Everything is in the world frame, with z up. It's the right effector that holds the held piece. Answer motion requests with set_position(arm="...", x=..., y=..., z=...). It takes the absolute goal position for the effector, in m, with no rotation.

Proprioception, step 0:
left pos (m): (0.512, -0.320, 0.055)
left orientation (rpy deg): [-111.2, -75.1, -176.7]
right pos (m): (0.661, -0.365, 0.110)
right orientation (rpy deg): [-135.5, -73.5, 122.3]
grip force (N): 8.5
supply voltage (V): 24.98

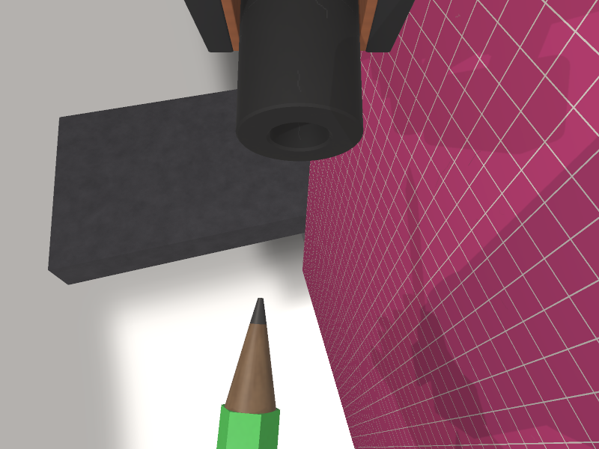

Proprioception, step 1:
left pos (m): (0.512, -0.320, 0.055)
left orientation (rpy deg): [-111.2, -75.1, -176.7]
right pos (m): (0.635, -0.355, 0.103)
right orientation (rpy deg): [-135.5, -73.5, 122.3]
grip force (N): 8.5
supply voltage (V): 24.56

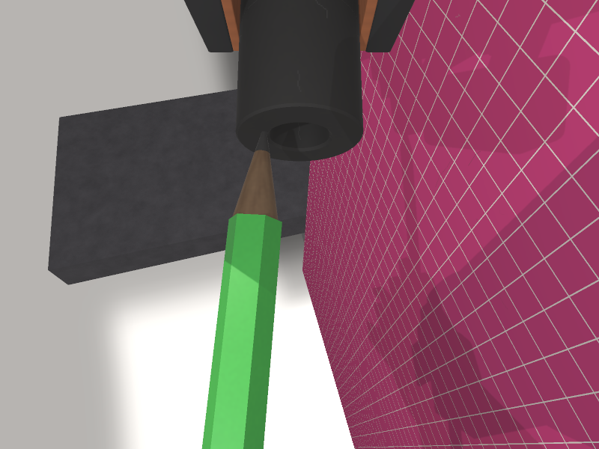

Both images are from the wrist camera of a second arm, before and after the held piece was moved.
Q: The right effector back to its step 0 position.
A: set_position(arm="right", x=0.661, y=-0.365, z=0.110)
